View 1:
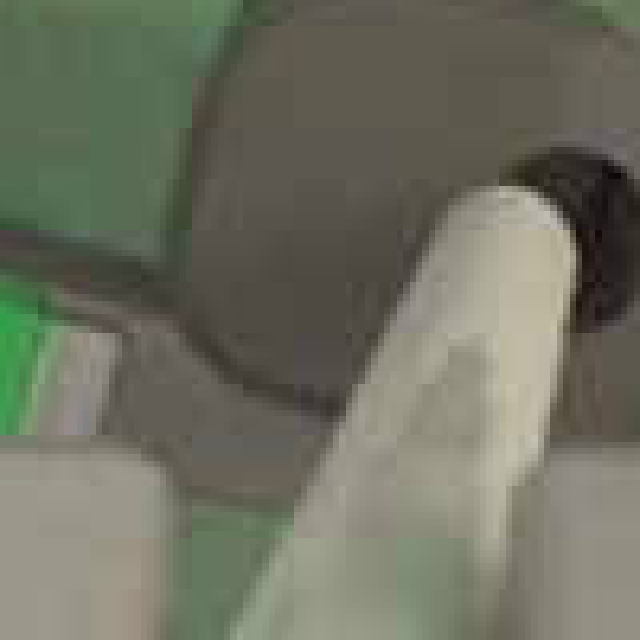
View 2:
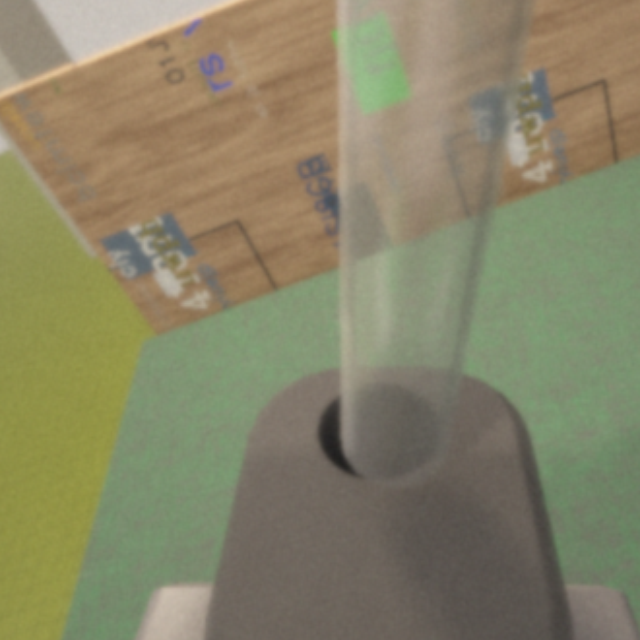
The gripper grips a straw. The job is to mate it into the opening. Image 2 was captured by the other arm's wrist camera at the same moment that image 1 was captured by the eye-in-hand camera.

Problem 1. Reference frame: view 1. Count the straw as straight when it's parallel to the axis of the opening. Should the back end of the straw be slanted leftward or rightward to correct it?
It should be slanted rightward.
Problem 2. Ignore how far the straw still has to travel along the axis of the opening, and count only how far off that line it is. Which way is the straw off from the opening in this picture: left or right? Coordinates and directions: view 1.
left
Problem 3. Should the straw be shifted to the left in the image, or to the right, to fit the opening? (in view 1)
It should be shifted to the right.
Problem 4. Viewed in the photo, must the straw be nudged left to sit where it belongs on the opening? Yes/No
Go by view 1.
No
